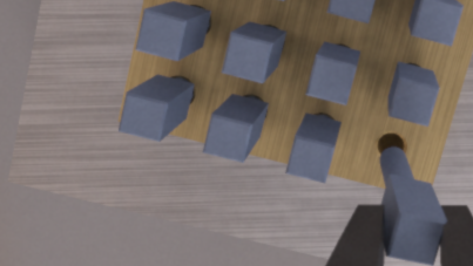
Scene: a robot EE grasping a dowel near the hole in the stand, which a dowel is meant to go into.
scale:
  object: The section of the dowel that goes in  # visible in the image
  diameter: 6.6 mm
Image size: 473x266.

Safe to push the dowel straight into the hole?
No. Tilt the dowel's back end 5 deg to the left, pivoting on its tip. Shift the dowel 1.1 mm nearer to the camera. Then push it straight in.
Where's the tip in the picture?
[393, 160]
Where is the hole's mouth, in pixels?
[390, 146]
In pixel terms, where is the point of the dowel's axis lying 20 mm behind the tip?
[402, 190]
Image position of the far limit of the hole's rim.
[391, 159]
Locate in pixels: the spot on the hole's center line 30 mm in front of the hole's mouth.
[391, 190]
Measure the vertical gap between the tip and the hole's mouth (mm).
7.3
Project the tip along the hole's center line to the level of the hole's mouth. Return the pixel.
[392, 150]
